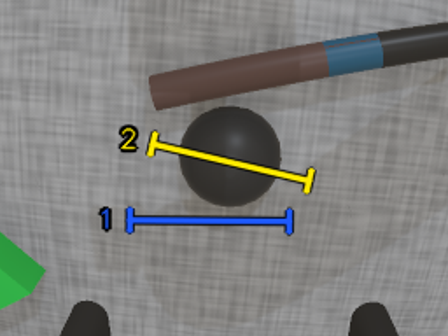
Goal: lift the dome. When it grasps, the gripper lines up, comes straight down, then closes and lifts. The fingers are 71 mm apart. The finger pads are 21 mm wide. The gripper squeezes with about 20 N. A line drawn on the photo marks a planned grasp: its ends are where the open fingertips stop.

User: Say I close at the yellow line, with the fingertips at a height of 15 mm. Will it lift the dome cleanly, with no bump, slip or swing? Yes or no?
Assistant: No
